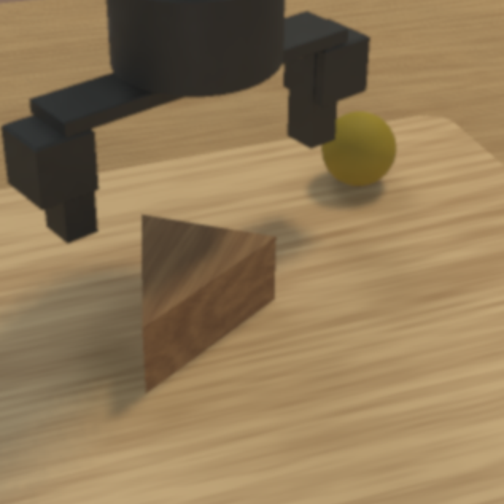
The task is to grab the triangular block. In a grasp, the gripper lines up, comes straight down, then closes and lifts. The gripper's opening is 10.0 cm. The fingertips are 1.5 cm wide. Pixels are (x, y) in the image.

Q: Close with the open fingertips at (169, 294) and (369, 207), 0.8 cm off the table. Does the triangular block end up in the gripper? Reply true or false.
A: false
